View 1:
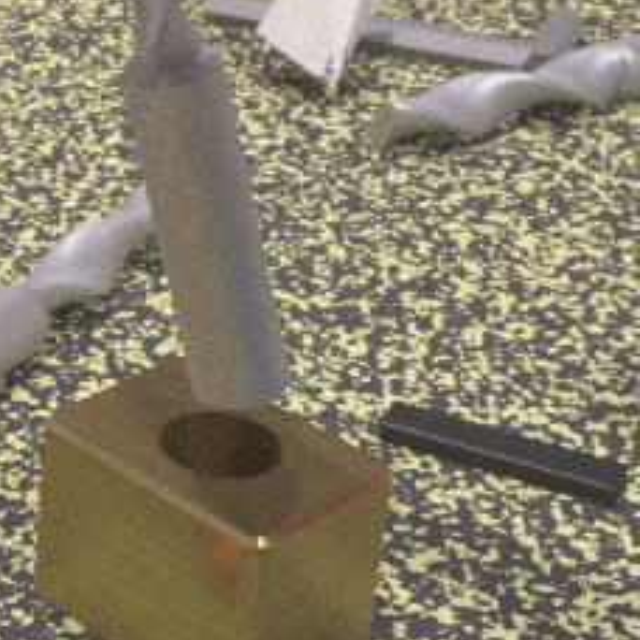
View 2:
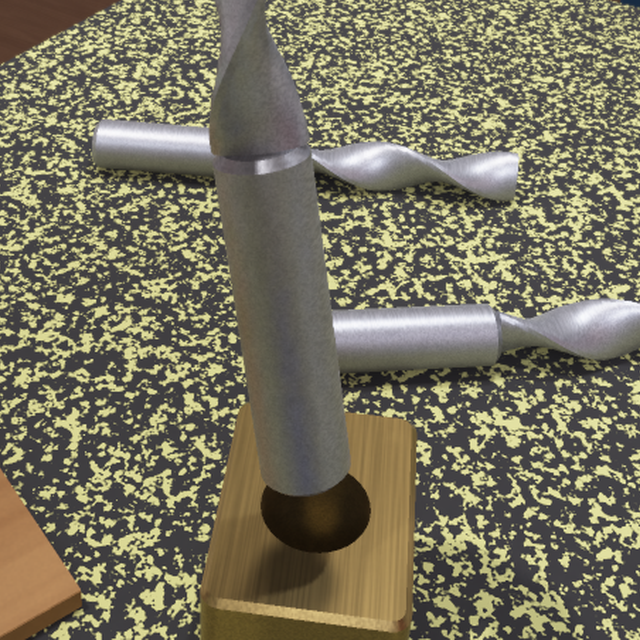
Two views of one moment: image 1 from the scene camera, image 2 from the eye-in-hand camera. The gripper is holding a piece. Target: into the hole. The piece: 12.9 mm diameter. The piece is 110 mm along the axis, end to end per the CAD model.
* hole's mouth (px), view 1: [220, 444]
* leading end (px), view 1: [244, 390]
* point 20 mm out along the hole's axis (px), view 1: [234, 317]
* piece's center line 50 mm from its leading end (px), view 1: [167, 53]
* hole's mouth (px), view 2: [315, 505]
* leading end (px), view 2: [306, 473]
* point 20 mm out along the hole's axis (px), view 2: [323, 408]
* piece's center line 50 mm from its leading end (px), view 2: [259, 143]
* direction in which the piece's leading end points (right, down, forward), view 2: [0.13, 0.95, 0.29]
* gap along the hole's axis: 11.1 mm
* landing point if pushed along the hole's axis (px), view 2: [303, 526]
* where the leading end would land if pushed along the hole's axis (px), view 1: [236, 461]
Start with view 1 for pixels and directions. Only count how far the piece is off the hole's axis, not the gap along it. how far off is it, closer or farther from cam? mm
closer, 3.6 mm
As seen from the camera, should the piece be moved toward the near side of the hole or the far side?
far
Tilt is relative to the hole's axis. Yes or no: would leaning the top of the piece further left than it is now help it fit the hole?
no
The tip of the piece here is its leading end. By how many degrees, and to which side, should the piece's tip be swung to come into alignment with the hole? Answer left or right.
16 degrees, left
